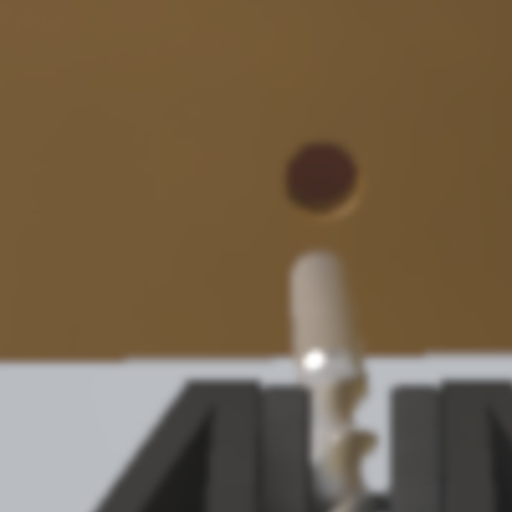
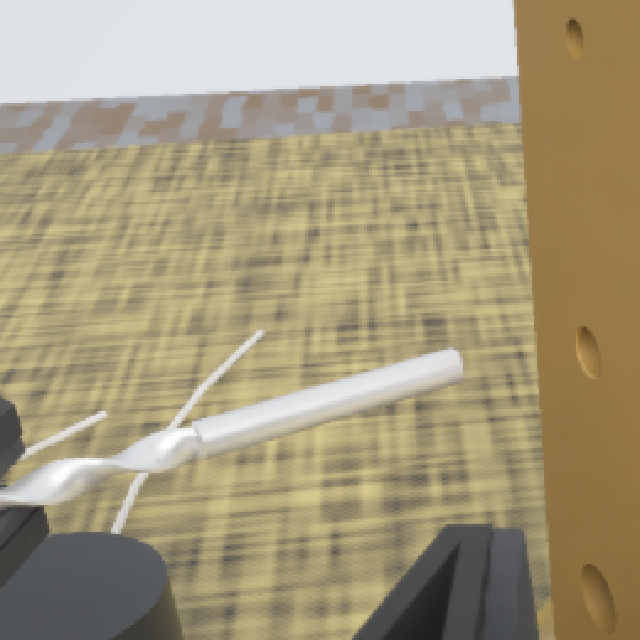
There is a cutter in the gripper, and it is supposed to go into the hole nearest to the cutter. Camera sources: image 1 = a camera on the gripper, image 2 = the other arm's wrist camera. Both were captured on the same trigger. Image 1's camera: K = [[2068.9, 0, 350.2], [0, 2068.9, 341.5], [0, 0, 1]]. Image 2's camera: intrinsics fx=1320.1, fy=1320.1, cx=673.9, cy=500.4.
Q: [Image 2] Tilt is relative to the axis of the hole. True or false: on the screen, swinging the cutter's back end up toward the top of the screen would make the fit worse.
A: False
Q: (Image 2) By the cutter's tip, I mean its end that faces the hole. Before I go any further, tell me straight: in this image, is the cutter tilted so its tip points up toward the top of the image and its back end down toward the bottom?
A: Yes
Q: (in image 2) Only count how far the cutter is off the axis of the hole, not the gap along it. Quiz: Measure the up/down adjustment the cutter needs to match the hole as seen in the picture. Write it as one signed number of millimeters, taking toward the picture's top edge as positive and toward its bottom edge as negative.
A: -2.1 mm
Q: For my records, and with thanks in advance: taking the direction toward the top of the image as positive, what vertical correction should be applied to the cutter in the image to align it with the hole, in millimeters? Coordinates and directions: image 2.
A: -2.1 mm
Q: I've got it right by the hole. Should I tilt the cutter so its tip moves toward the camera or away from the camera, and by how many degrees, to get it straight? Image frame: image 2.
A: Tip toward the camera, 2°
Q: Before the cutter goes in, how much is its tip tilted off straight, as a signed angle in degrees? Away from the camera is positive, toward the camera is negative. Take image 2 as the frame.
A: +2°
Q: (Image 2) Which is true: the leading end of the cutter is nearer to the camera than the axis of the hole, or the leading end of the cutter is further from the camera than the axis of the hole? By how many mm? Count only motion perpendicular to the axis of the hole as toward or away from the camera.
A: Further, 3.7 mm
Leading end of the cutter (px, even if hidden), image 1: x=320, y=279
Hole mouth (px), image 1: x=322, y=180
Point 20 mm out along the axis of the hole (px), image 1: x=322, y=240
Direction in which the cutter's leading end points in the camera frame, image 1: [-0.04, -0.24, 0.97]
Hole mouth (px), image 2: x=588, y=352
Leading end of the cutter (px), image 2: x=459, y=364
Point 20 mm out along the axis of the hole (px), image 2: x=422, y=393
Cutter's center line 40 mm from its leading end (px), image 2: x=87, y=474
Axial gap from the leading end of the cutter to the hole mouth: 14.0 mm
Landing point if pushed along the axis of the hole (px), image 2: x=570, y=337
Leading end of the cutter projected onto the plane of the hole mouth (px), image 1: x=320, y=234
